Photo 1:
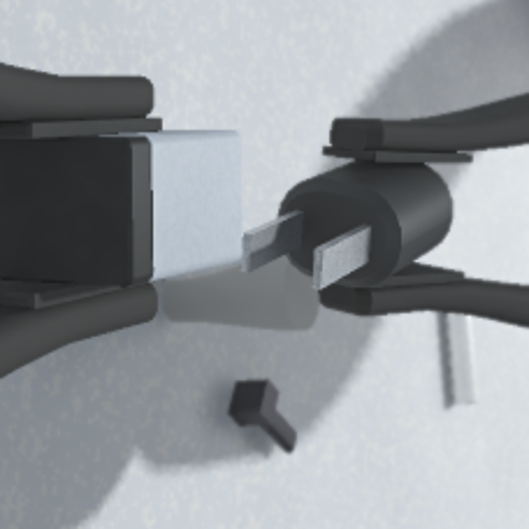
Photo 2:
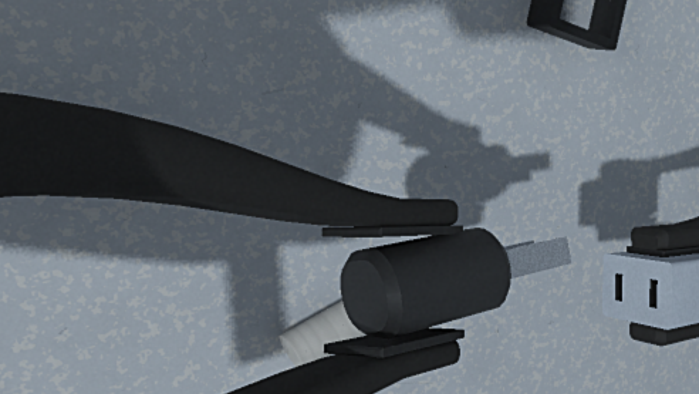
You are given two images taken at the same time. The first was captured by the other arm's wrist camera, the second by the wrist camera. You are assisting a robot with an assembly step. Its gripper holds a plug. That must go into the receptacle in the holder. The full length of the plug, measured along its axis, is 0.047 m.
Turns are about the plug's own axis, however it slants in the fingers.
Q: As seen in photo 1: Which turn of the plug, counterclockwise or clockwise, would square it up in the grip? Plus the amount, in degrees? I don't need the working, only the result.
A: 5° counterclockwise

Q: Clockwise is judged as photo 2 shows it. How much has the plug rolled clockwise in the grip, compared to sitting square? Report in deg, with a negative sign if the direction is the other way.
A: -5

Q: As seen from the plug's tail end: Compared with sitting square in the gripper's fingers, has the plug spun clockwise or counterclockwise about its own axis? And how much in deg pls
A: 5° counterclockwise

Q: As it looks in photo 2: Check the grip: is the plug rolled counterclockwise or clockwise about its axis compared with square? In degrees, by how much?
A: 5° counterclockwise
